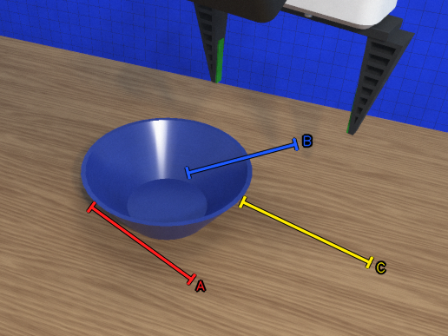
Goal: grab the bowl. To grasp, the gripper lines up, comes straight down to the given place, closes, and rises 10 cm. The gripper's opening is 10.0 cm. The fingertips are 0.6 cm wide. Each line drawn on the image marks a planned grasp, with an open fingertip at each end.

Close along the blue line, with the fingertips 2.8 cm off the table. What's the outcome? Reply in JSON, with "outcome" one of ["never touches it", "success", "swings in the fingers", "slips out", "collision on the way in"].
{"outcome": "swings in the fingers"}
